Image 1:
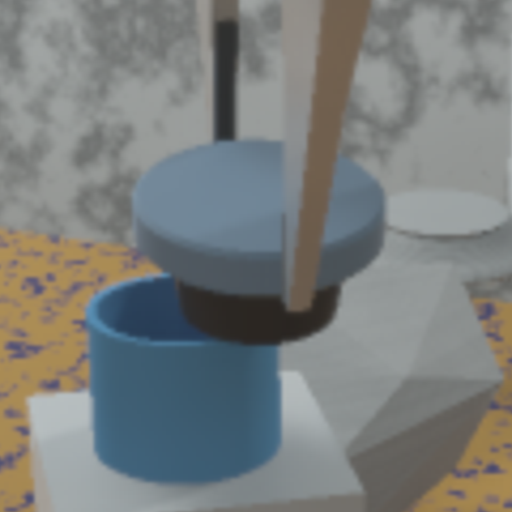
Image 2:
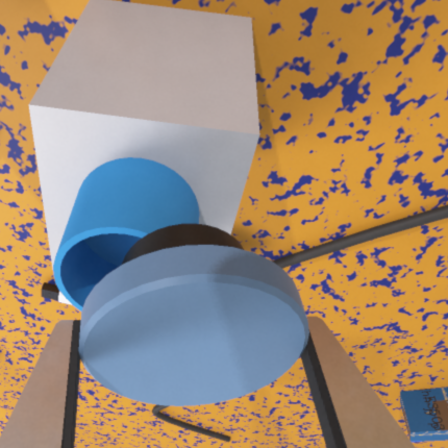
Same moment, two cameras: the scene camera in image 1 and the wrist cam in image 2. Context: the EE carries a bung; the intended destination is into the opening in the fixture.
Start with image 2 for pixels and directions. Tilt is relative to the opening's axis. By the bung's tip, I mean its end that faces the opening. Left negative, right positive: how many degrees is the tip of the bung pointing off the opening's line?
-8°

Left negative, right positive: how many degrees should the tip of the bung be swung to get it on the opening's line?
8°

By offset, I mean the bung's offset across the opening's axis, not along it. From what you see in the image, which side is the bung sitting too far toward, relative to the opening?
The right

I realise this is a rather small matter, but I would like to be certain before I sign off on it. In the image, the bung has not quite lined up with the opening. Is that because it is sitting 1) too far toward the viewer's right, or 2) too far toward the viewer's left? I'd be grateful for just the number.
1

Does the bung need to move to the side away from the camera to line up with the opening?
Yes

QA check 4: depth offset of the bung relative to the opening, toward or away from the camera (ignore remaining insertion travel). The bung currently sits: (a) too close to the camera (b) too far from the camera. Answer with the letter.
a
